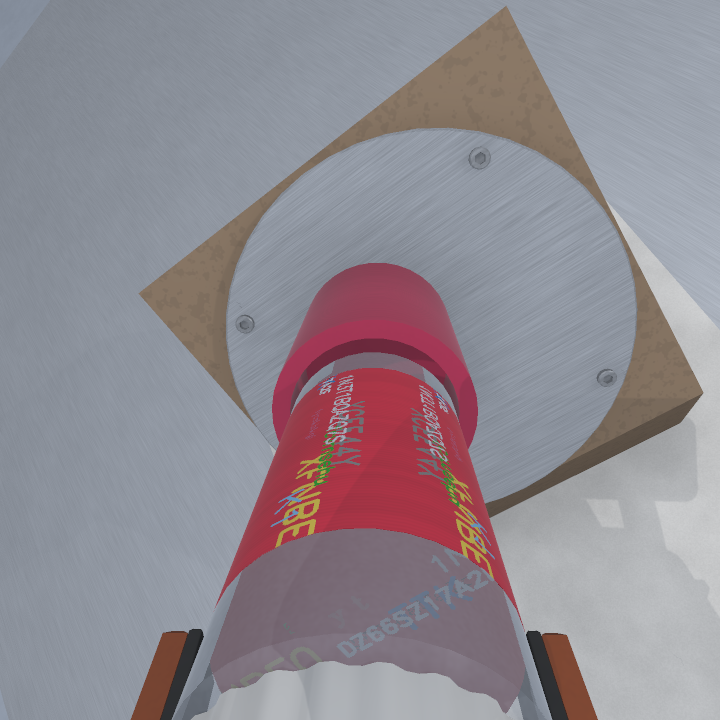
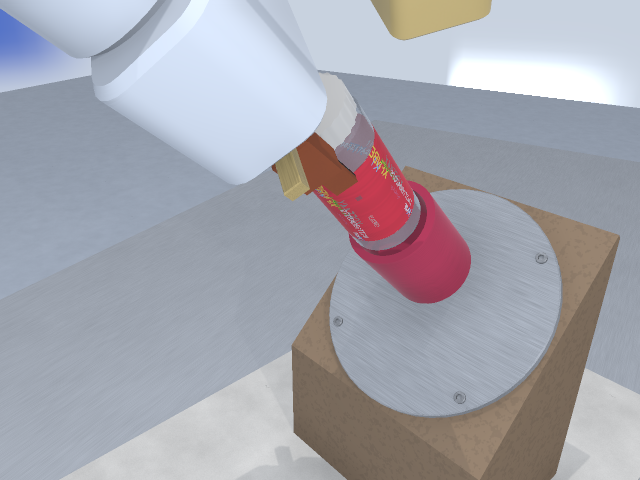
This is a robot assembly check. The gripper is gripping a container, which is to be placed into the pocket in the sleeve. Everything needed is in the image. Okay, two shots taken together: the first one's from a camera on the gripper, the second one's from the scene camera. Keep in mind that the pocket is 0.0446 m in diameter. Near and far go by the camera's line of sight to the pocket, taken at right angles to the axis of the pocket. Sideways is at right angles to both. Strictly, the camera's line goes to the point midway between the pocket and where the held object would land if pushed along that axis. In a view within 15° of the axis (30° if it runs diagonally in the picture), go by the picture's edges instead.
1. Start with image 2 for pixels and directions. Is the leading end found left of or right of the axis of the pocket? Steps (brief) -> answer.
Leading end at (386, 218), pocket at (390, 220)
Gap along the axis ≈ 3.5 mm
Pushed straight in, it lands at (388, 221)
Its miss has a component of 1.9 px left
Scale that way ≈ 1.75 px/mm
Offset = 1.9 / 1.75 = 1.1 mm
So: Left
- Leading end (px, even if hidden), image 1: (373, 427)
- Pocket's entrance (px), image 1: (374, 417)
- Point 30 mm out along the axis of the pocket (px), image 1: (371, 487)
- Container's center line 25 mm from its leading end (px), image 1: (372, 480)
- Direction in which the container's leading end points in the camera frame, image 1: [0.04, -0.33, 0.94]
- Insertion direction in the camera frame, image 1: [0.04, -0.40, 0.92]
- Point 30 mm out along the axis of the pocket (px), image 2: (366, 194)
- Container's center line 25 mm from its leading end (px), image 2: (369, 195)
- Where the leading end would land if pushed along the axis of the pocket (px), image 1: (374, 421)
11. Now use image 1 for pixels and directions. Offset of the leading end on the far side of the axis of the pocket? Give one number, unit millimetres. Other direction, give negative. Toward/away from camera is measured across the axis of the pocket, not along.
+1.1
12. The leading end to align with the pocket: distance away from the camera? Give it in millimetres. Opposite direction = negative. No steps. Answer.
-1.1
